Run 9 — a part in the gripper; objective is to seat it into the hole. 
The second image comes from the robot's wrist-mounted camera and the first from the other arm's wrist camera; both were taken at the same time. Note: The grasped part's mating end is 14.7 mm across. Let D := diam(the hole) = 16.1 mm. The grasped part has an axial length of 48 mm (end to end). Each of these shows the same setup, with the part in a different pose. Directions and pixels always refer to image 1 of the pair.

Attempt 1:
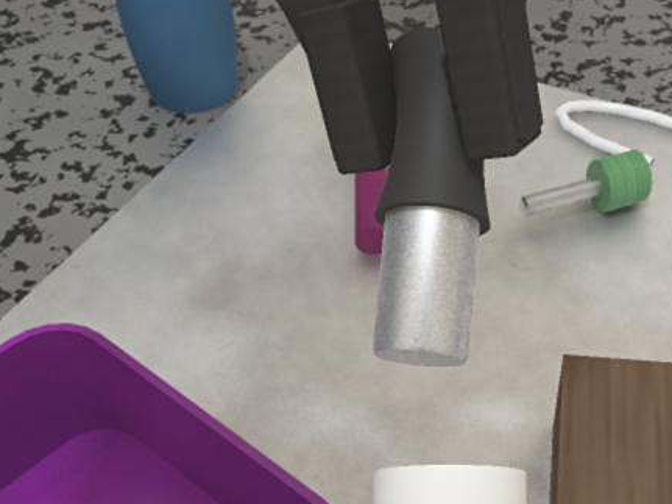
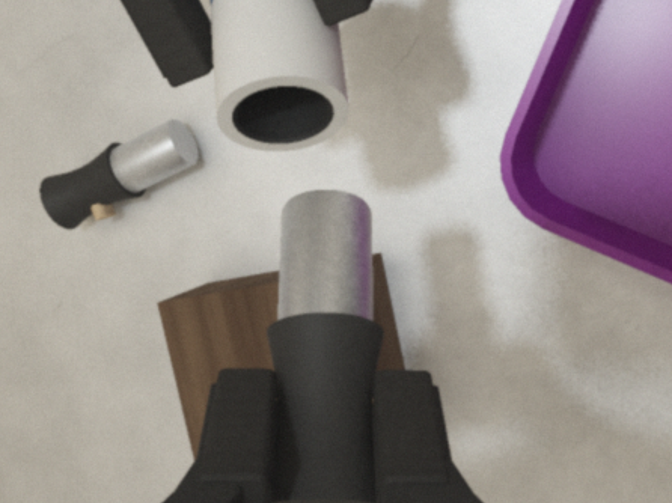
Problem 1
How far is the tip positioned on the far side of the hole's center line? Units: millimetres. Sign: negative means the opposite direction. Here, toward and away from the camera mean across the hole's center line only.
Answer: 3.8
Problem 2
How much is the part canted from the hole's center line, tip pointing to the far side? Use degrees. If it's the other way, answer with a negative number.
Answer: 3
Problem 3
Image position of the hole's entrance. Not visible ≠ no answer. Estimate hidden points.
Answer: [449, 472]
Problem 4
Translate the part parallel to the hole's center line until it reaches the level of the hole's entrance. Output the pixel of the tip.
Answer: [419, 475]
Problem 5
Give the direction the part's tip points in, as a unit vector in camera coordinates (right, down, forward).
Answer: [-0.09, 0.99, -0.08]
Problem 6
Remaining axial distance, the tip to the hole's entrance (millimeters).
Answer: 17.9 mm

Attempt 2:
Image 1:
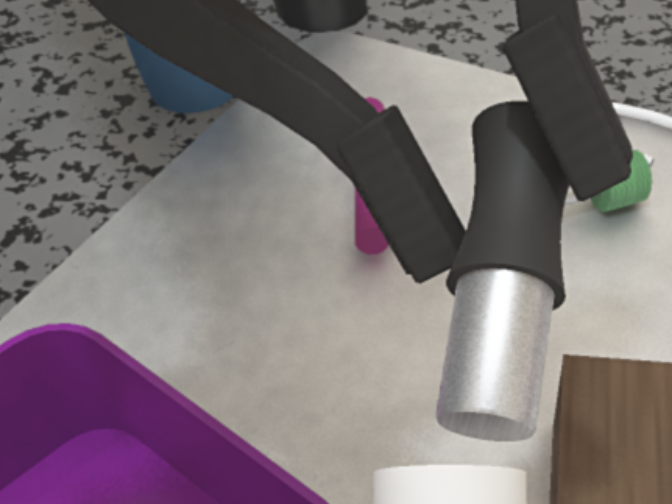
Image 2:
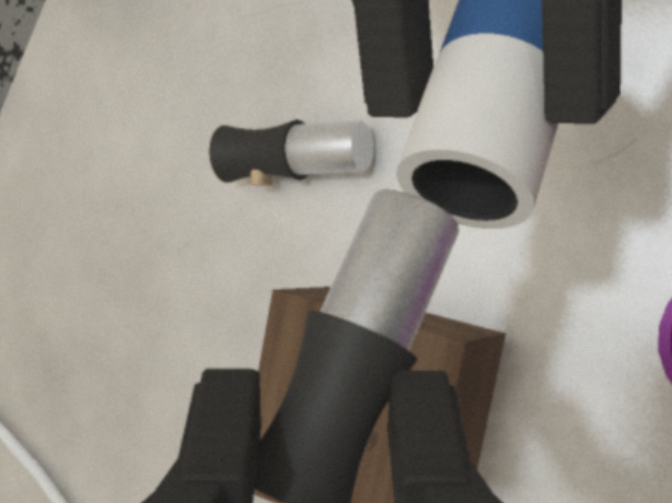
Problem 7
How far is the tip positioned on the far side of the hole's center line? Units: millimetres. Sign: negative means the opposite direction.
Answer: -3.2
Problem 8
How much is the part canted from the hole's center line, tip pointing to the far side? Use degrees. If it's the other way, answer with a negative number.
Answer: -8
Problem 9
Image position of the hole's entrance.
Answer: [449, 472]
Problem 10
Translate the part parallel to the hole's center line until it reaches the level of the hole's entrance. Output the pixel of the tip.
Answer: [485, 470]
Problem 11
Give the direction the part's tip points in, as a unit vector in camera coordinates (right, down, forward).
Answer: [-0.15, 0.96, -0.25]
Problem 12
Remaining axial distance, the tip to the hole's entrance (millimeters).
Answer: 6.3 mm

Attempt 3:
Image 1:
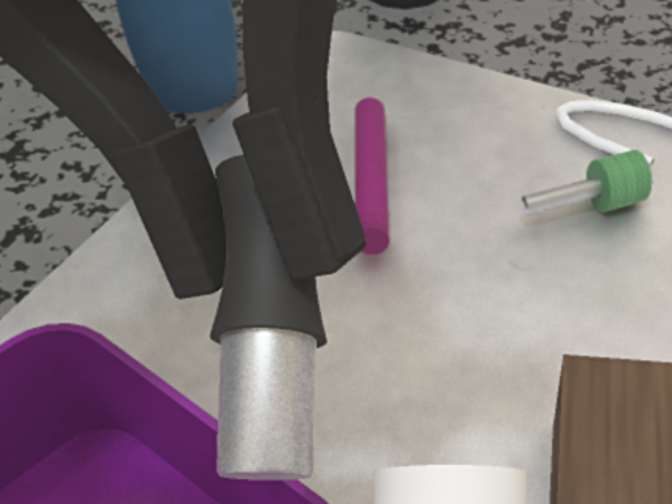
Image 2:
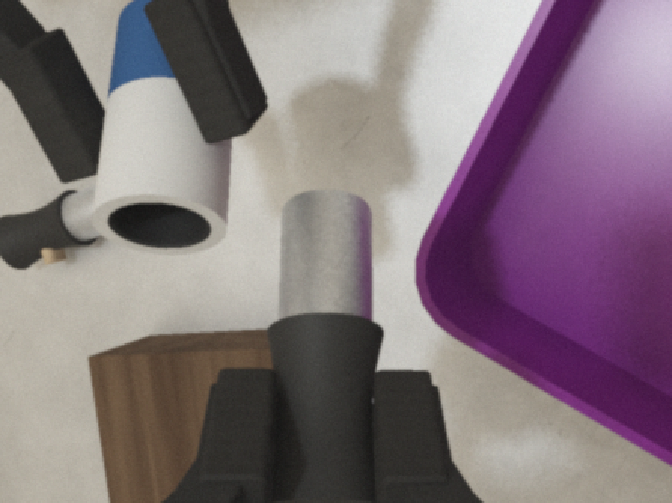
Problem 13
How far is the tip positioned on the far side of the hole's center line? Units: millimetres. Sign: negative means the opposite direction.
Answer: 9.3
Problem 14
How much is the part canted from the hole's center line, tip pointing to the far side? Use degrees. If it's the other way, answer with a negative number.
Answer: 0
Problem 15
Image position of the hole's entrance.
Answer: [449, 472]
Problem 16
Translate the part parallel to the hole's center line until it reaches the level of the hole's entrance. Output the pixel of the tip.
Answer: [265, 477]
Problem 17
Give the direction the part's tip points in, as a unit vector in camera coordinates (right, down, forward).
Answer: [0.00, 0.99, -0.13]
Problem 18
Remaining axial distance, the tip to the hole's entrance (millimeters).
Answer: 0.2 mm

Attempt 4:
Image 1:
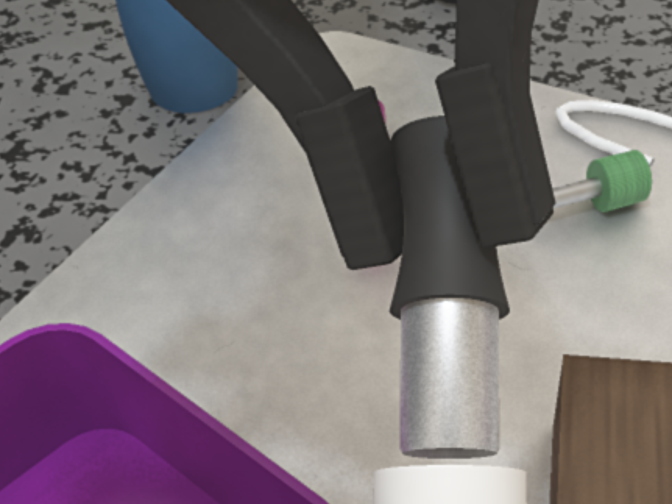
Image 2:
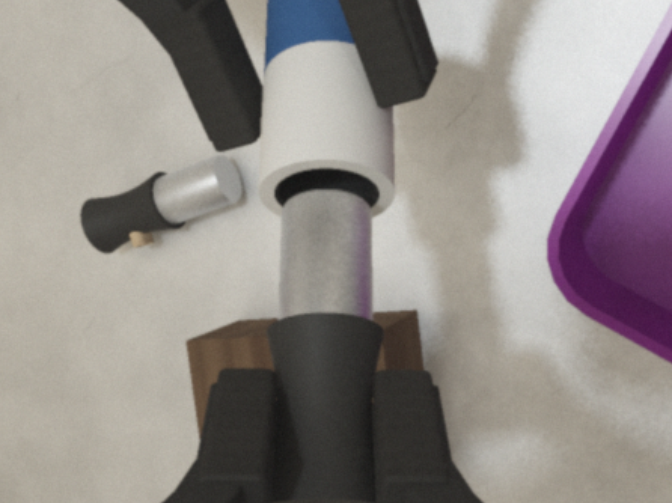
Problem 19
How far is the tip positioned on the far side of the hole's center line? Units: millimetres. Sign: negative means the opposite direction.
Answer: 0.0
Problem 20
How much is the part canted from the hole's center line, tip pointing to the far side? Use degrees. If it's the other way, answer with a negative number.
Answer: 0
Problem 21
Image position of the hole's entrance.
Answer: [449, 472]
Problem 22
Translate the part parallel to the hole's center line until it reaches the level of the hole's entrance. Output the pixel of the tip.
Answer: [449, 472]
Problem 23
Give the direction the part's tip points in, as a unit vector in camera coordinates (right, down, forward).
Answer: [0.00, 0.99, -0.13]
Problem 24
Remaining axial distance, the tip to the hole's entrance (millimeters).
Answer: 2.8 mm
